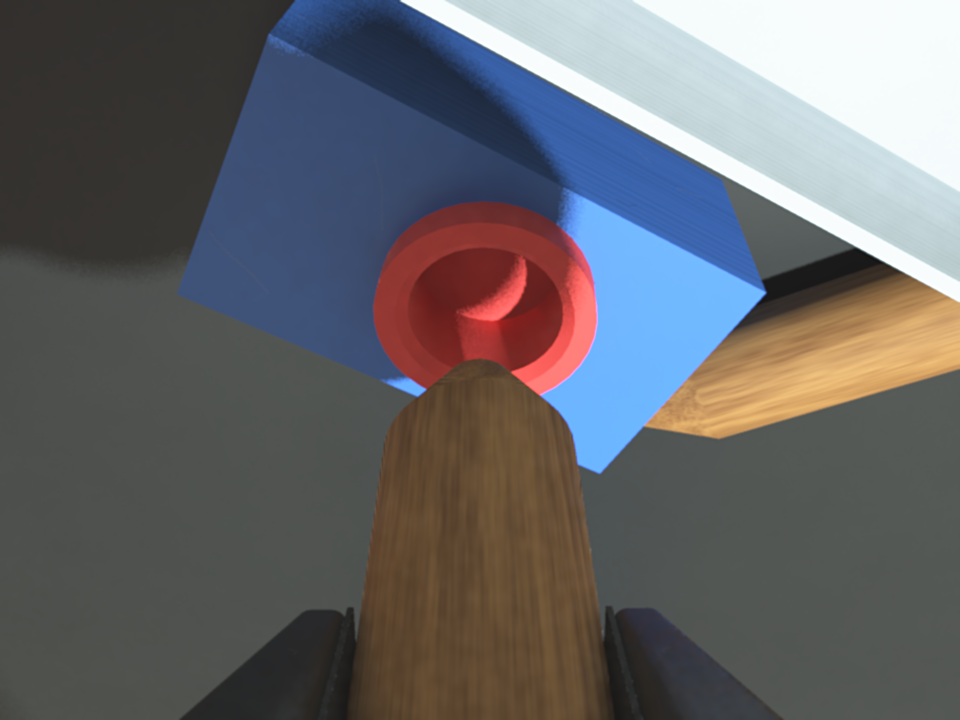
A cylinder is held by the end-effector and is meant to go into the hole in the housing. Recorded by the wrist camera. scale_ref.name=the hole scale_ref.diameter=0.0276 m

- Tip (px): (479, 387)
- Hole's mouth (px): (484, 321)
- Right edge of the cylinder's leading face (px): (514, 389)
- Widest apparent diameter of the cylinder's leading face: 70 px
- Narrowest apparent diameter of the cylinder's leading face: 56 px
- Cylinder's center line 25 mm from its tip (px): (479, 500)
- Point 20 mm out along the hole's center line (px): (478, 396)
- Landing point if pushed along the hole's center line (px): (484, 321)
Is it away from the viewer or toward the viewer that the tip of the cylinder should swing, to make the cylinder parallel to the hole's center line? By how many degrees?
4° toward
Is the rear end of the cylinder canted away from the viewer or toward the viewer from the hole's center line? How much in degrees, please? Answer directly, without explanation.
4° toward
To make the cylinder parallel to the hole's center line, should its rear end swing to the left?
Yes
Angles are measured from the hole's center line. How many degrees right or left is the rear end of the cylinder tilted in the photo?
3° right.
